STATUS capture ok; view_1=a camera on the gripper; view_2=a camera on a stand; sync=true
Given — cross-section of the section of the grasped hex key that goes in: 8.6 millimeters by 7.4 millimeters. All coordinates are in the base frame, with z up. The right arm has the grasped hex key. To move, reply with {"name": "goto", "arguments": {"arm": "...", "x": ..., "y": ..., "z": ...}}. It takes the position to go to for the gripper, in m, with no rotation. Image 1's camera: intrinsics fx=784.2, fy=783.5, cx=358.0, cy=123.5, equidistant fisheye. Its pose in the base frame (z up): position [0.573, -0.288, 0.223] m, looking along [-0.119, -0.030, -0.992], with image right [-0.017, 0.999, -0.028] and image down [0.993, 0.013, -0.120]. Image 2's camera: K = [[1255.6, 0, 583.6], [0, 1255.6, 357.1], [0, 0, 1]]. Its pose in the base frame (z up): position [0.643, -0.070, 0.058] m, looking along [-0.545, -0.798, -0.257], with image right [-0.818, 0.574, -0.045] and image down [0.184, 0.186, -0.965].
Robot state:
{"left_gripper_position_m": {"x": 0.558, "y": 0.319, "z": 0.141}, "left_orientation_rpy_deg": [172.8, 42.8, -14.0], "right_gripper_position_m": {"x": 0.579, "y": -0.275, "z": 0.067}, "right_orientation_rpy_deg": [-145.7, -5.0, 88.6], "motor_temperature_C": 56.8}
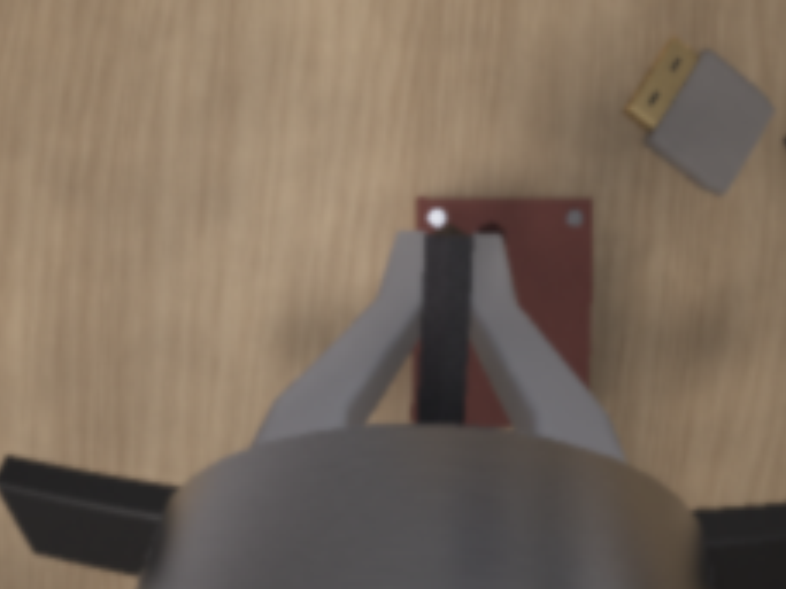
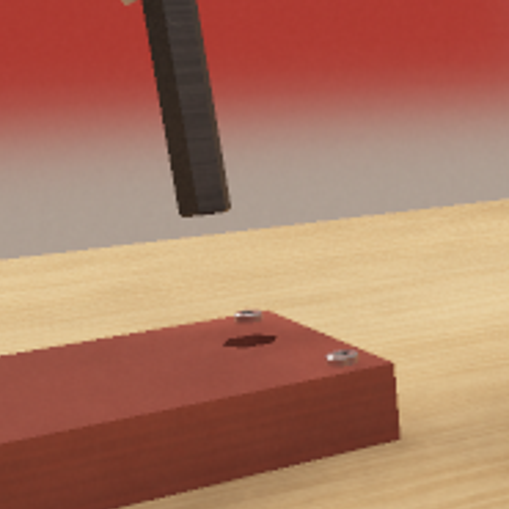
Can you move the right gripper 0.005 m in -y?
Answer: {"name": "goto", "arguments": {"arm": "right", "x": 0.579, "y": -0.280, "z": 0.067}}
